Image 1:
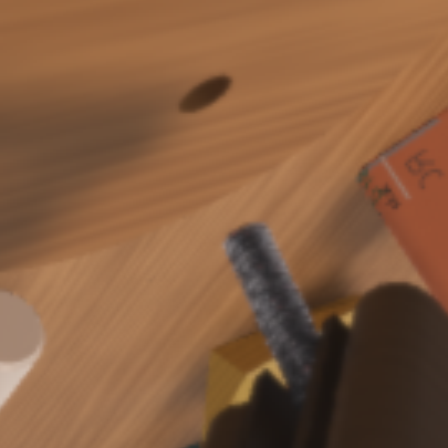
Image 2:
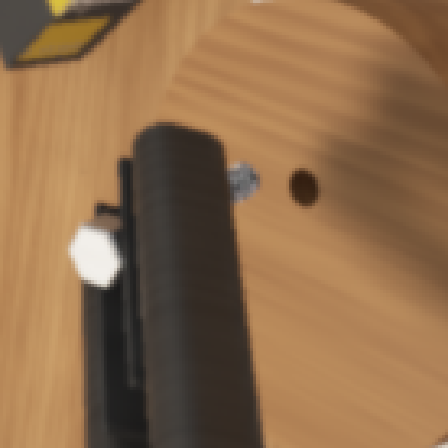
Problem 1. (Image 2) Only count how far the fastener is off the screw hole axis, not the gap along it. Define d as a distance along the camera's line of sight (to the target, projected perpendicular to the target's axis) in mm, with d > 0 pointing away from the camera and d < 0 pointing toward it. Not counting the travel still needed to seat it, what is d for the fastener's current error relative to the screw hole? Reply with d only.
-2.9
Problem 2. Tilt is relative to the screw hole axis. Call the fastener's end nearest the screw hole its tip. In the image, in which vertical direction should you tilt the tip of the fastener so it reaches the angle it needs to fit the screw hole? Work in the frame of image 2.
Down
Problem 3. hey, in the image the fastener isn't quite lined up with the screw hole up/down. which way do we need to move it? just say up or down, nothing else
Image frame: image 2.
down
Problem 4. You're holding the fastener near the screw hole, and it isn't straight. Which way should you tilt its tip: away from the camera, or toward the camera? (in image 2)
toward
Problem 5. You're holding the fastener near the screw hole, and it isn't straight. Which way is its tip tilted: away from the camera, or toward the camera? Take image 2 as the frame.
away
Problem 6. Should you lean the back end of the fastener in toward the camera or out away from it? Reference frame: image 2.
away
